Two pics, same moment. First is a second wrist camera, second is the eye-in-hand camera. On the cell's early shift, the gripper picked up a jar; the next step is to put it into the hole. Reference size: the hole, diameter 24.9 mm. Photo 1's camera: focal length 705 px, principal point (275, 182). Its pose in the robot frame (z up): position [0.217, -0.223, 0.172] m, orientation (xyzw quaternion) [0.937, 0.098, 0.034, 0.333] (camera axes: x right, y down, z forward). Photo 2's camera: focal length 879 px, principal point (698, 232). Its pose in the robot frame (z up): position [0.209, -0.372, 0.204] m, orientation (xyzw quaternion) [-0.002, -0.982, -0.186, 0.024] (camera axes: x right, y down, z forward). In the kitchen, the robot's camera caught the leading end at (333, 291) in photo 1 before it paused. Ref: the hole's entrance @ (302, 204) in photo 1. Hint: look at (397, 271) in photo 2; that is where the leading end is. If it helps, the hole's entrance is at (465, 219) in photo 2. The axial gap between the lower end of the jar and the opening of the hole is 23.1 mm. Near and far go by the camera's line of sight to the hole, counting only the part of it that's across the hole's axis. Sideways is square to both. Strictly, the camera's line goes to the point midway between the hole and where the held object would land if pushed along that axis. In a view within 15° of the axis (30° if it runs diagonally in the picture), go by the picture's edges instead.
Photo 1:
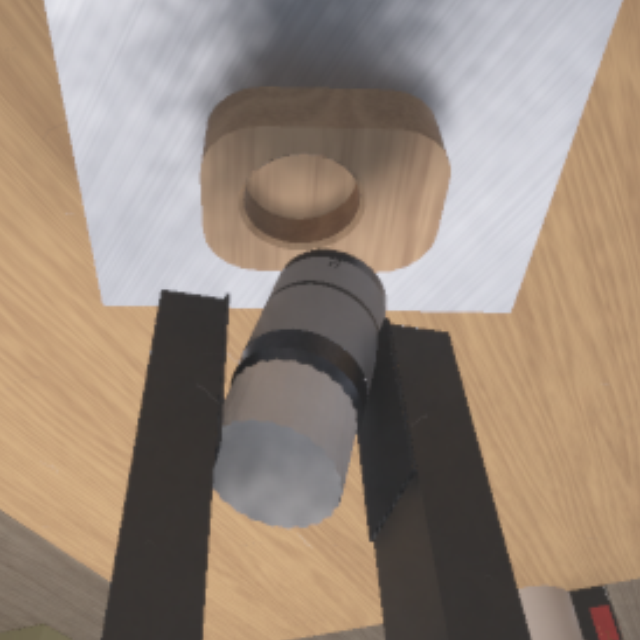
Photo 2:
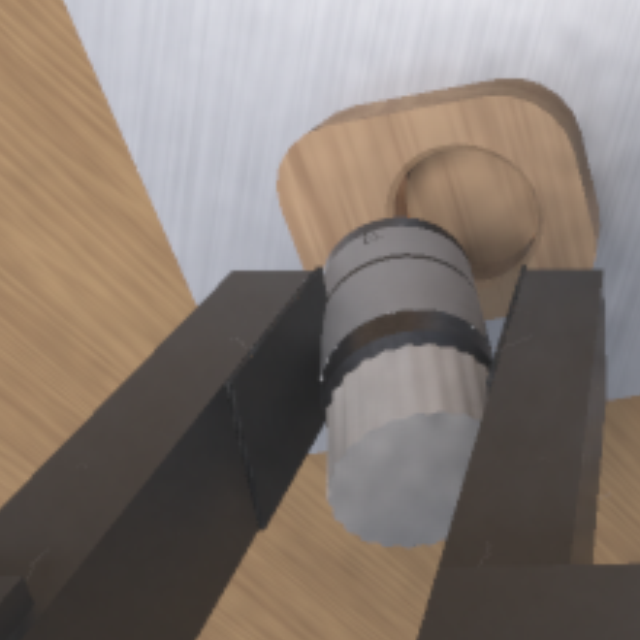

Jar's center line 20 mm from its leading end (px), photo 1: (309, 359)
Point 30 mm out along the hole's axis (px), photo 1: (306, 314)
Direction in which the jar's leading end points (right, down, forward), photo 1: [0.26, -0.43, 0.87]
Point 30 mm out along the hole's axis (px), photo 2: (423, 293)
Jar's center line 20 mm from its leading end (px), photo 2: (407, 351)
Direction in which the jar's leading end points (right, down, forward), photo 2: [-0.34, -0.49, 0.80]
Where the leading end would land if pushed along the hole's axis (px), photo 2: (433, 217)
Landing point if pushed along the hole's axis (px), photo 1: (326, 209)
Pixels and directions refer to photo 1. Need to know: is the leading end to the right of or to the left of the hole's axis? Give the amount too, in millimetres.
5.1 mm right
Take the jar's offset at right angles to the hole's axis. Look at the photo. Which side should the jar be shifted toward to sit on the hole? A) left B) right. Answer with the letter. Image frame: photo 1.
A
